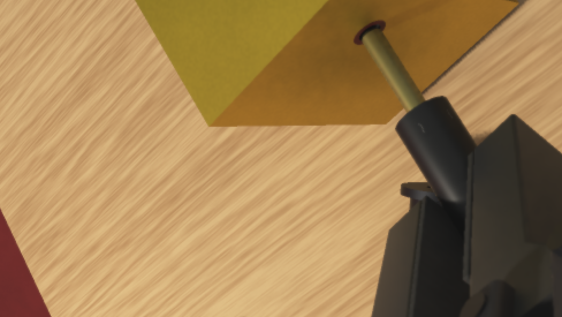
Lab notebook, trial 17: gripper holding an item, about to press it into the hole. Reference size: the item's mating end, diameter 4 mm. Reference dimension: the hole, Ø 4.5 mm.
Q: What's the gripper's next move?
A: It's lined up and straight, so guide it straight in.
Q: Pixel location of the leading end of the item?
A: (370, 33)
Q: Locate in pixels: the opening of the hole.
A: (369, 32)
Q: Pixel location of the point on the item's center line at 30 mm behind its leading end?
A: (456, 170)
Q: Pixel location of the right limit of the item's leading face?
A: (376, 28)
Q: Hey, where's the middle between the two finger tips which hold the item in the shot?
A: (492, 210)
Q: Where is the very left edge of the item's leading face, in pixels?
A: (363, 37)
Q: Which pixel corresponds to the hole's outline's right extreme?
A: (380, 25)
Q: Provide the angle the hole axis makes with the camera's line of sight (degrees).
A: 66°
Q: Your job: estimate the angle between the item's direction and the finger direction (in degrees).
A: 52°
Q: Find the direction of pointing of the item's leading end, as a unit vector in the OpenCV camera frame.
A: [-0.51, -0.84, 0.20]
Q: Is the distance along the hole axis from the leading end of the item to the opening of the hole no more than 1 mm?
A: Yes
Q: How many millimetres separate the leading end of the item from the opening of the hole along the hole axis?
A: 0.2 mm
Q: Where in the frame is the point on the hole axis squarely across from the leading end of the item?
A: (370, 33)
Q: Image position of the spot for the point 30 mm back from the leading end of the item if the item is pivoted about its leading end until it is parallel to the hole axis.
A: (457, 170)
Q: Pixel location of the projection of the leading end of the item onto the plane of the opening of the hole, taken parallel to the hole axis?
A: (369, 32)
